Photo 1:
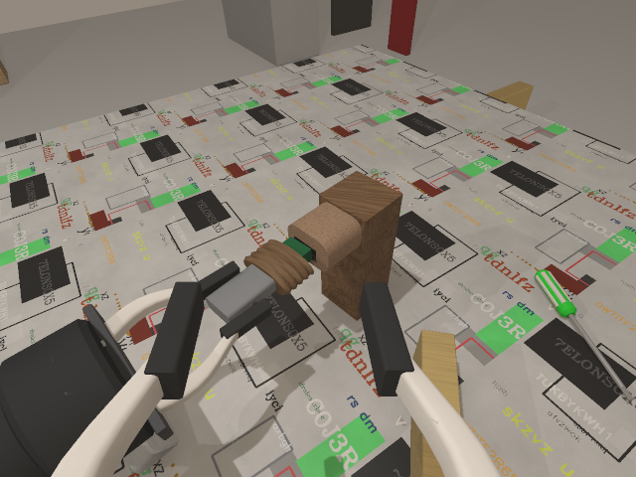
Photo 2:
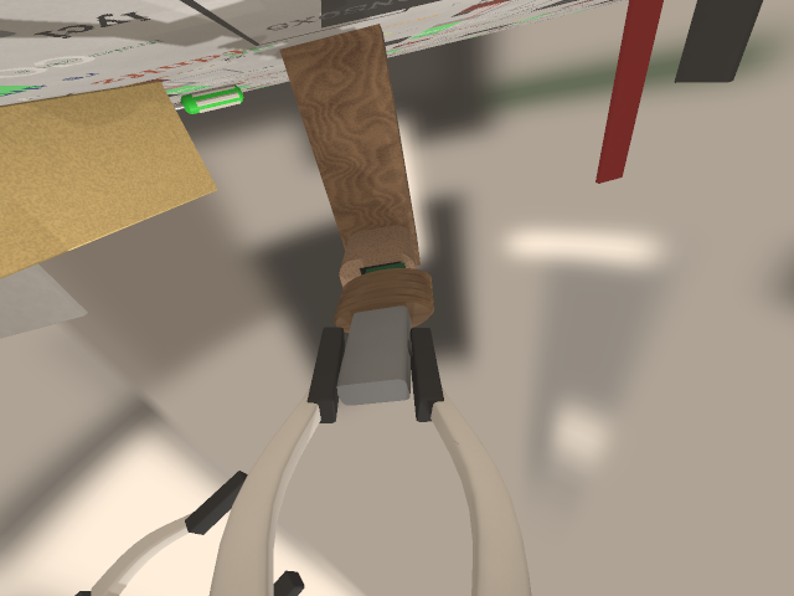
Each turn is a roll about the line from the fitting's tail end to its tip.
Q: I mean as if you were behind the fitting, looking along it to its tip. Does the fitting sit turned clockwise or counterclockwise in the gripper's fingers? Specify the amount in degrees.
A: counterclockwise, 15.5°
